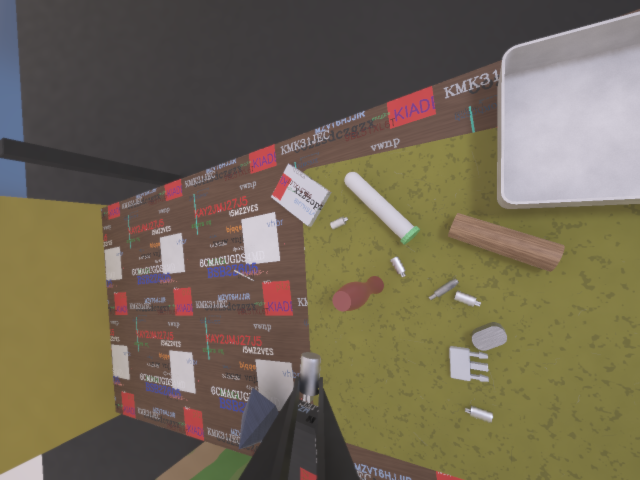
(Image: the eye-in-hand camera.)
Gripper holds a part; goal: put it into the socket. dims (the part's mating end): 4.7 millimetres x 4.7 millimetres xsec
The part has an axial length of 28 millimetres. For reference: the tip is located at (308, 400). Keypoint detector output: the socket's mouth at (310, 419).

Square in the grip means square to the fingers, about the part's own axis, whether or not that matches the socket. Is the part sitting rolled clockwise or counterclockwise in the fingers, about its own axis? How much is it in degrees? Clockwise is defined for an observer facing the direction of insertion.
Hard to tell from this view: probably between 40° clockwise and 3° counterclockwise. A closer look or another angle would help.
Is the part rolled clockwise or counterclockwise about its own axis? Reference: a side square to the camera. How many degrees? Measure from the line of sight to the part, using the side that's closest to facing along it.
Can't tell exactly from this view: somewhere between 34° clockwise and 9° counterclockwise. A closer look or another angle would help.
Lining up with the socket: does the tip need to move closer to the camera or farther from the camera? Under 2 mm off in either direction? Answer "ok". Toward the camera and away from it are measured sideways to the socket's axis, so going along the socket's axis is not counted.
ok
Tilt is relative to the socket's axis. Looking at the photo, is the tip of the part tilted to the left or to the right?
To the left.
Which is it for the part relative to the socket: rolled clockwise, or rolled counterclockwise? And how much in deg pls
Hard to tell from this view: probably between 12° clockwise and 31° counterclockwise. A closer look or another angle would help.
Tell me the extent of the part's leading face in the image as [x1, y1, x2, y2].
[303, 397, 313, 403]
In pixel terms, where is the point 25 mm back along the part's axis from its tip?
(310, 360)
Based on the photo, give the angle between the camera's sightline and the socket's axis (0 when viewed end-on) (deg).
52°
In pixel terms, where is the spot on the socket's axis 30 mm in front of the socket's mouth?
(309, 373)
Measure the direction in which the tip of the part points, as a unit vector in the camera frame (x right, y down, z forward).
[-0.06, 1.00, 0.00]
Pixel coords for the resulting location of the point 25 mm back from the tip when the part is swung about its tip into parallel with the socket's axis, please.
(306, 361)
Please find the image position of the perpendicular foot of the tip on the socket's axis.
(310, 400)
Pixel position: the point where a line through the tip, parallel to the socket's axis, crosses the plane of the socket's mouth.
(308, 418)
